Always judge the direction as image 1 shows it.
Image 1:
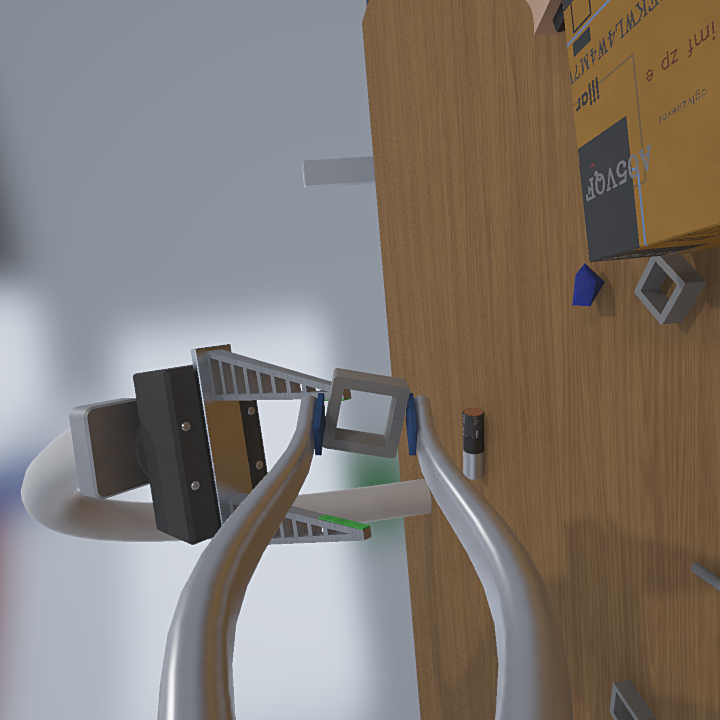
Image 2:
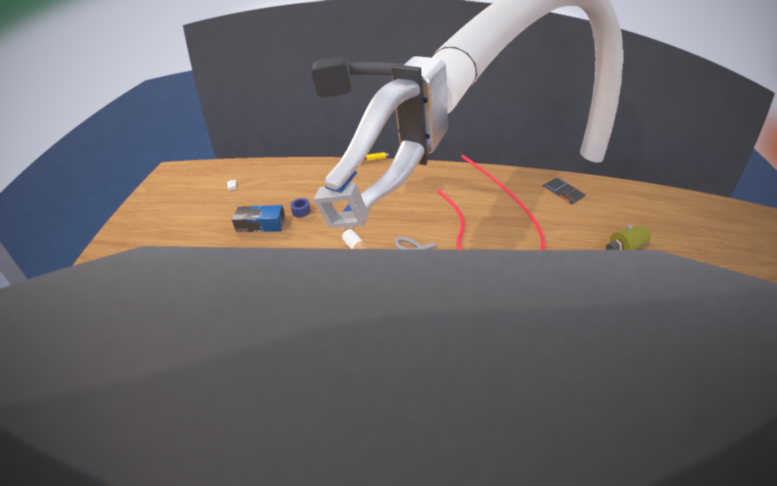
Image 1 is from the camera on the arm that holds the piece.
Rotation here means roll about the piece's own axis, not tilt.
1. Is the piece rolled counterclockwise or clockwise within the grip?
Clockwise

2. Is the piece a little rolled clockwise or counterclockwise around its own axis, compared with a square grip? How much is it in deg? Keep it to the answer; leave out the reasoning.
Clockwise, 10.7 degrees

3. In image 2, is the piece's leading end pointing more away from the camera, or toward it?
Toward
